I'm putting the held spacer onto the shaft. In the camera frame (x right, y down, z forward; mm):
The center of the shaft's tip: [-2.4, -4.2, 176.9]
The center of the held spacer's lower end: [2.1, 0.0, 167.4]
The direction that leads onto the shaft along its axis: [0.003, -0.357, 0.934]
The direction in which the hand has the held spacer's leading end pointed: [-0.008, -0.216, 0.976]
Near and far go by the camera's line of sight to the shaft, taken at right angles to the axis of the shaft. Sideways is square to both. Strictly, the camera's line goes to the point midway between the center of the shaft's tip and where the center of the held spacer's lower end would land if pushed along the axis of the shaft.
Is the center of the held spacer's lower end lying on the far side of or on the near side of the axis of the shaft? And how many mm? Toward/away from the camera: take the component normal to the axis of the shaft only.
0 mm
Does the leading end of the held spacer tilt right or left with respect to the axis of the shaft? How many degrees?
left, 1°
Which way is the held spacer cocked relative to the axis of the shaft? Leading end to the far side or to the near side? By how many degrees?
far side, 8°
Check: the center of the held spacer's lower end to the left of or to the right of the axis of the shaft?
right
